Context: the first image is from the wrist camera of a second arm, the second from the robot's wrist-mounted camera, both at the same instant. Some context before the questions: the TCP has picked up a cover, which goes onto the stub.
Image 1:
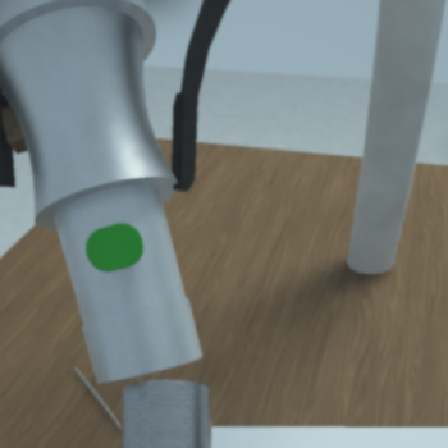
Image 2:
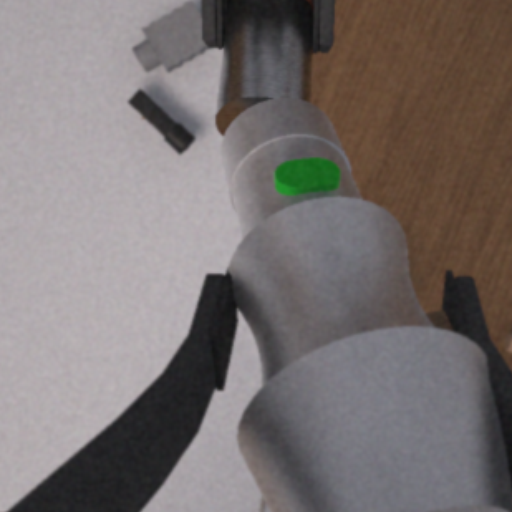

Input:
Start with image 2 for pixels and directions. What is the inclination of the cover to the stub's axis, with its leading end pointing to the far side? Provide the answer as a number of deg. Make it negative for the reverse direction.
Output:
22
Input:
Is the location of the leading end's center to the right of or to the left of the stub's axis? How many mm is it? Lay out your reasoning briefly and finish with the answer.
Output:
Leading end at (278, 148), stub at (262, 125)
Gap along the axis ≈ 5.6 mm
Pushed straight on, it lands at (280, 127)
Its miss has a component of 17.5 px right
Scale that way ≈ 4.39 px/mm
Offset = 17.5 / 4.39 = 4.0 mm
So: right, 4.0 mm
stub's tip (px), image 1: (166, 392)
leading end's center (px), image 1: (150, 370)
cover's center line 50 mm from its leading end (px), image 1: (94, 156)
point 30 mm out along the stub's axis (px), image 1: (166, 277)
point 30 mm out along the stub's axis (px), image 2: (253, 244)
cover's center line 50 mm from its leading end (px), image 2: (333, 312)
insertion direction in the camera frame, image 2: [0.02, -0.89, 0.45]
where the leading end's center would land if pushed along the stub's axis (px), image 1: (149, 392)
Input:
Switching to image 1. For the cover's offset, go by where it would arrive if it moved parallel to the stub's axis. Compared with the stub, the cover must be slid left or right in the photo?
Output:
Right
